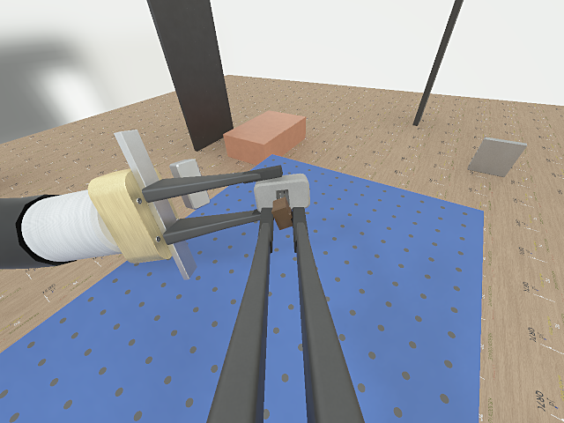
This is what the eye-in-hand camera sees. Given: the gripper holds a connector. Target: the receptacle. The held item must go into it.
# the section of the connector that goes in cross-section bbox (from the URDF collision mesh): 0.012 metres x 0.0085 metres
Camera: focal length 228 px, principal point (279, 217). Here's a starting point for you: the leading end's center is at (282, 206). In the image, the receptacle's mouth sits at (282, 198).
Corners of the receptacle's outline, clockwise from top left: (275, 190), (288, 189), (289, 205), (277, 206)
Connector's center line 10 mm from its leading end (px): (282, 213)
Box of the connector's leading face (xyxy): [273, 196, 291, 215]
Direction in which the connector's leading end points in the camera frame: [0.01, -0.50, 0.87]
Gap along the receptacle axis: 20.8 mm
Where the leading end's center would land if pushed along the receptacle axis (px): (282, 195)
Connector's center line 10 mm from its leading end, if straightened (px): (282, 212)
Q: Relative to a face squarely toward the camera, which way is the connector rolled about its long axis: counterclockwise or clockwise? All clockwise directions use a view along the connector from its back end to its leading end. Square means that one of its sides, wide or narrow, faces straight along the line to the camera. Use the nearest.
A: Counterclockwise
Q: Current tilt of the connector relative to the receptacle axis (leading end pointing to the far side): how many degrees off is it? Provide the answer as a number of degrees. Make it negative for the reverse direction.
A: -5
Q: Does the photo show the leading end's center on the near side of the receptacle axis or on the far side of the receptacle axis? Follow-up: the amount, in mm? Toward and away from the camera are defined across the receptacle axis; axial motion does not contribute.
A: 1.9 mm to the near side
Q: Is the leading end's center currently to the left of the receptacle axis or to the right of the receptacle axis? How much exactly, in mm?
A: 0.5 mm left
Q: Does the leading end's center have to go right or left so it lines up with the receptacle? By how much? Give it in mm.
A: 0.5 mm right
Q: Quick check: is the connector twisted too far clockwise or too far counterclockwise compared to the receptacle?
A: counterclockwise
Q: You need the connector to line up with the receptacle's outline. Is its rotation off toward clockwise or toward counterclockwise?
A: It's off toward counterclockwise.
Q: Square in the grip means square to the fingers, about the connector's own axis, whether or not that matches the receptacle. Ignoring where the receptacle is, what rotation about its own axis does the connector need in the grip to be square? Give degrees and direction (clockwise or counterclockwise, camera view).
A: 20° clockwise
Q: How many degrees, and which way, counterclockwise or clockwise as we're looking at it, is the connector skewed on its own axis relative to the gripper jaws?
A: 20 degrees counterclockwise
